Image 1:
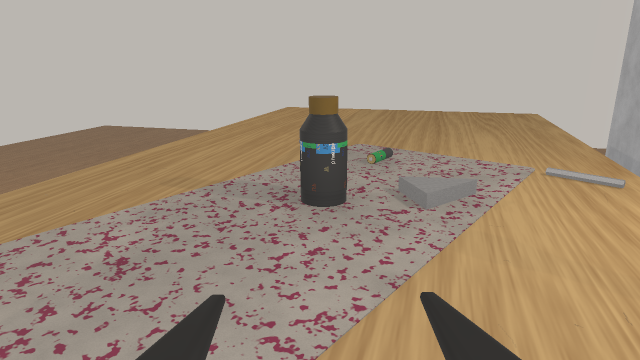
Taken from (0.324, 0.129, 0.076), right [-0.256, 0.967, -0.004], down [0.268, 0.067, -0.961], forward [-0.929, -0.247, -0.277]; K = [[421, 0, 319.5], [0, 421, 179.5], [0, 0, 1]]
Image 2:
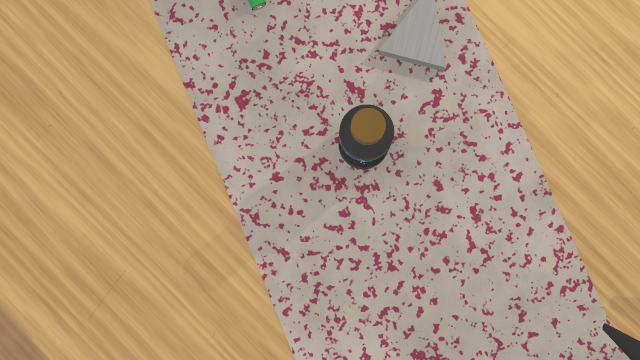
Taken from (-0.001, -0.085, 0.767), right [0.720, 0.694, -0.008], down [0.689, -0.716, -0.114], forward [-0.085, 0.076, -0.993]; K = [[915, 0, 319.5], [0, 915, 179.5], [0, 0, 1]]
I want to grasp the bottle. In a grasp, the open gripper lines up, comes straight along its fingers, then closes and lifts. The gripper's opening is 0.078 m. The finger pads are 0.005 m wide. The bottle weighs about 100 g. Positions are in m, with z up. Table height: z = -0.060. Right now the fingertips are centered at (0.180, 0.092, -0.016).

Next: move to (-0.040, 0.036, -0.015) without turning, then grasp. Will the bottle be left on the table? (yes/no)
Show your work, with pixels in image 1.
Open fingertips: (280, 162) and (365, 161)
Their height above the table: 0.045 m
Way in: clear.
Between the pads: nothing. They close 0.003 m short of it.
Answer: yes

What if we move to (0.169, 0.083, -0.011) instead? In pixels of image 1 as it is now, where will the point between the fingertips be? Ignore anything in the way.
(309, 271)

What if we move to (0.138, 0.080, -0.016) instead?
(320, 250)
